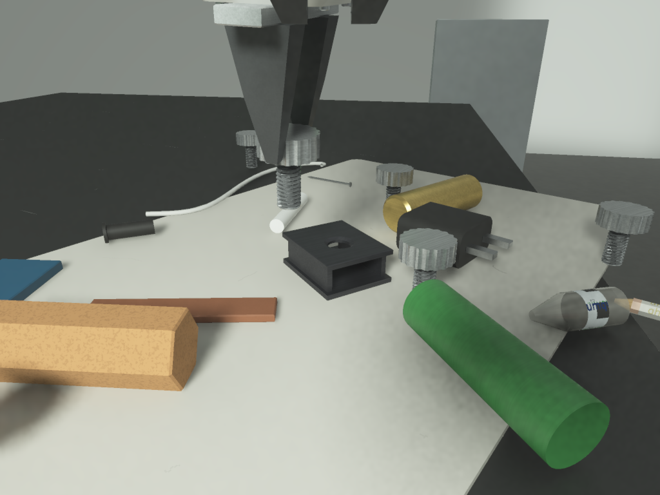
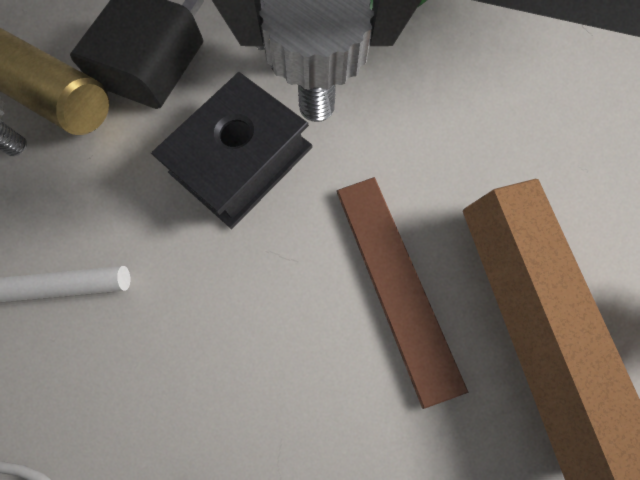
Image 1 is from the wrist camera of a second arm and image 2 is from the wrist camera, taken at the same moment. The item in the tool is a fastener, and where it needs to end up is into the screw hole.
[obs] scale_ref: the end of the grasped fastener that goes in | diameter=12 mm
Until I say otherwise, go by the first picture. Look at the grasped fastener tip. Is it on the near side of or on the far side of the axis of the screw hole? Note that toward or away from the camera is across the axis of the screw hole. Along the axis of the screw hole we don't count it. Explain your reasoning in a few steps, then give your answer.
The first picture: tip at (289,205), screw hole at (339,242)
The second picture: tip at (316,108), screw hole at (233,131)
Let g be the gap along the axis, d the offset away from the first picture's camera, and s the offset to the right in the first picture
s ≈ -26.4 mm
In the first picture it looks 17.6 mm out along the axis: 0.92 g + 0.4 d + 0.02 s = 17.6
In the second picture it looks 28.0 mm across the axis (right is positive): -0.99 d + 0.12 s = 28.0
Solving: g = 33.4 mm, d = -31.5 mm
Answer: Near side
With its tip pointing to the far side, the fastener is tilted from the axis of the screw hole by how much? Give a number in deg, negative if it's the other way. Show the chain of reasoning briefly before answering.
Tip at (289,205)
30 mm back along its center line: (288,144)
If it were straight, that would be at (287,143)
The difference has a component of 1.3 px to the near side
At about 0.47 px/mm, that's 1.3 / 0.47 = 2.8 mm
Its back end leans asin(2.8 / 30) = 5° that way, so its tip points to the far side
Answer: 5
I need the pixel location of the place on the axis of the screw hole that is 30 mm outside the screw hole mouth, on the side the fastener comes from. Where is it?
(340,192)
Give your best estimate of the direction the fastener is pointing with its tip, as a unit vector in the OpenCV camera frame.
[-0.03, 0.87, 0.49]
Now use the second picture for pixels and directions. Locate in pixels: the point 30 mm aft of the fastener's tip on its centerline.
(316,33)
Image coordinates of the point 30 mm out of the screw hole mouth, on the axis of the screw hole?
(211,84)
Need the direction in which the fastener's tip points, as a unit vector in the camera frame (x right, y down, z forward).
[0.00, 0.36, 0.93]
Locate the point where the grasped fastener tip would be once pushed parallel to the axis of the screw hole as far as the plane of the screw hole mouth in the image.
(323,158)
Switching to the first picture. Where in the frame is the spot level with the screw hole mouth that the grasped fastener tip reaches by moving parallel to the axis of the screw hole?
(290,266)
